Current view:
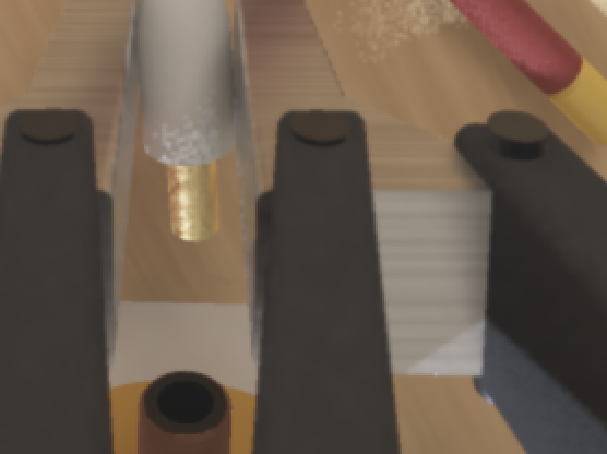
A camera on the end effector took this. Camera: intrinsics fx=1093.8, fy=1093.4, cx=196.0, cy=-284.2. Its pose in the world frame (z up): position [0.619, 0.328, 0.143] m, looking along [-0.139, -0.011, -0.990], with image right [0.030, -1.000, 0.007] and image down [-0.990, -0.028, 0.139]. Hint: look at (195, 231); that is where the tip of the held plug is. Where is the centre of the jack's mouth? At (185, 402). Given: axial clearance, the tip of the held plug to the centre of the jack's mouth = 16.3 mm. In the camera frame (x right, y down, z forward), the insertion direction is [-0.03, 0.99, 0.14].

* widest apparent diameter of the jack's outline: 57 px
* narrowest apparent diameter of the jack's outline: 43 px
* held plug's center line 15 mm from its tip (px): (188, 105)
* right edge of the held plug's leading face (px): (213, 230)
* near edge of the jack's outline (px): (184, 424)
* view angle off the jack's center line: 49.9°
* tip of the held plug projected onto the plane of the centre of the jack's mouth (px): (191, 363)
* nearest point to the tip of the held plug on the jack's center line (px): (190, 263)
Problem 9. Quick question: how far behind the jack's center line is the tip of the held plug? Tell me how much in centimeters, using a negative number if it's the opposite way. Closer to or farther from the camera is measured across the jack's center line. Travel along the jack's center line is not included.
0.57
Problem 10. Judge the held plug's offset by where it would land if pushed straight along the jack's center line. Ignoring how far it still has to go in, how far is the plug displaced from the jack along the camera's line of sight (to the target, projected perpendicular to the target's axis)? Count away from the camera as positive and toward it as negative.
+5.7 mm
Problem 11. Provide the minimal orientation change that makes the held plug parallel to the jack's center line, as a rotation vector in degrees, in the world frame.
[0, 1, -5]
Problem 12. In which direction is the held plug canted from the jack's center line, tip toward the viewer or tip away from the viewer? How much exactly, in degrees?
0.8° away
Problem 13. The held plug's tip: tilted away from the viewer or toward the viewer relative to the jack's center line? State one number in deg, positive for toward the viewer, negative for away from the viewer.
-0.8
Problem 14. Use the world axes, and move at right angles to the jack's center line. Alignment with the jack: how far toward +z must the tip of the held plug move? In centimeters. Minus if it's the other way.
0.57
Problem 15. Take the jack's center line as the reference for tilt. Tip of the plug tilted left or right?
Right
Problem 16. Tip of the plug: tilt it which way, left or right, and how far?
5.2° to the left
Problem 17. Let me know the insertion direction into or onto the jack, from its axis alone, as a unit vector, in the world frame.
[-1.00, 0.00, 0.00]
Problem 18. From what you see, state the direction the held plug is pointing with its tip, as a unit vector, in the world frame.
[-1.00, -0.09, -0.01]
